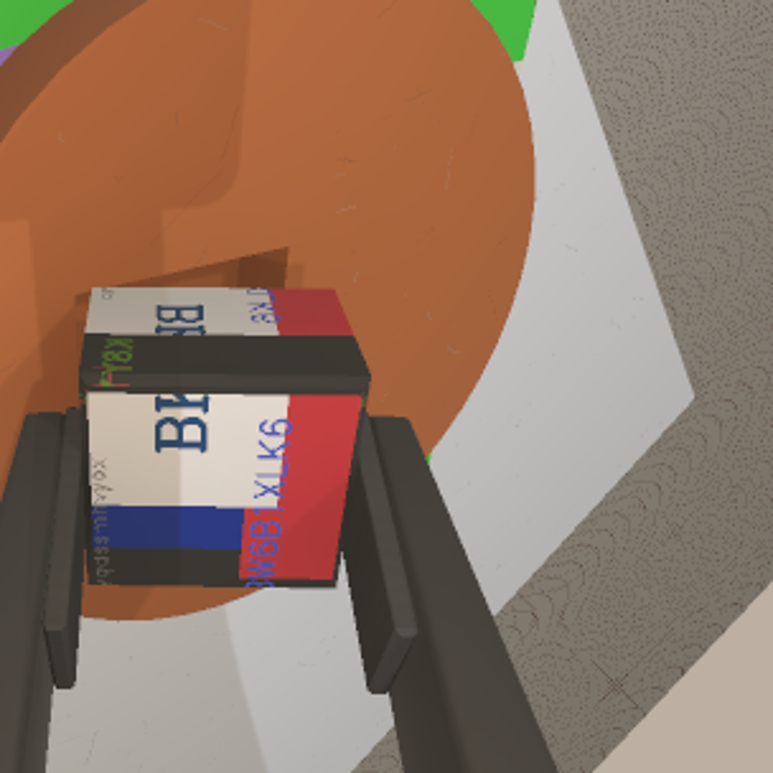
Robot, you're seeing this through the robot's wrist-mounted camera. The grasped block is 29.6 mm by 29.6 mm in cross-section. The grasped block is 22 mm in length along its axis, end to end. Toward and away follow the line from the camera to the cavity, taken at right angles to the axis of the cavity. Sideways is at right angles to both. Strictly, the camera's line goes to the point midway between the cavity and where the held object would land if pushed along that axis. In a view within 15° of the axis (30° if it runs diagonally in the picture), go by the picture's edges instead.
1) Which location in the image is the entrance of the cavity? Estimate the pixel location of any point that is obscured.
(184, 374)
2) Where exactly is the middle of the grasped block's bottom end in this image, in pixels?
(207, 386)
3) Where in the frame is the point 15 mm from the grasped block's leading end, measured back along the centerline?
(214, 454)
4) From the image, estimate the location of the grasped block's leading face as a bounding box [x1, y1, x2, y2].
[100, 290, 324, 470]
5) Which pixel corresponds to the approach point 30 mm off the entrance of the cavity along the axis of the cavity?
(319, 499)
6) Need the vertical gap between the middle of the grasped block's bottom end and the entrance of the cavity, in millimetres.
7.1
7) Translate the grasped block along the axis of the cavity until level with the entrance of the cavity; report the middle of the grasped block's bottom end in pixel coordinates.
(180, 361)
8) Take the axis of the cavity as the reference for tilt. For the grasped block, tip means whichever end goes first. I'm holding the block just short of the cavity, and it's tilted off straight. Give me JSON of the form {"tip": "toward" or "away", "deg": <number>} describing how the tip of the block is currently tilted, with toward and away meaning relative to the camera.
{"tip": "away", "deg": 20}
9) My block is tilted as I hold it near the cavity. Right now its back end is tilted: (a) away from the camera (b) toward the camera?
b
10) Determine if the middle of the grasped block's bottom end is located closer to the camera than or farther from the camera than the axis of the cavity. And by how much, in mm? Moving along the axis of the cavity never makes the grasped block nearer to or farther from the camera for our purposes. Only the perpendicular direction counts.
2.2 mm closer
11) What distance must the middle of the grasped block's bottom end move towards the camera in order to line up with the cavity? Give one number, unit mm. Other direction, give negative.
-2.2
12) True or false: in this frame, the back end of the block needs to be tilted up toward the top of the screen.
True
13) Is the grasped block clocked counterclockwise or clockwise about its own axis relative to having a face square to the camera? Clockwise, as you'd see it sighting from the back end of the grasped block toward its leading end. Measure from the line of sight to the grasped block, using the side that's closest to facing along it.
Clockwise
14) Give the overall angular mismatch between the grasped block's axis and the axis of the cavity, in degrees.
29
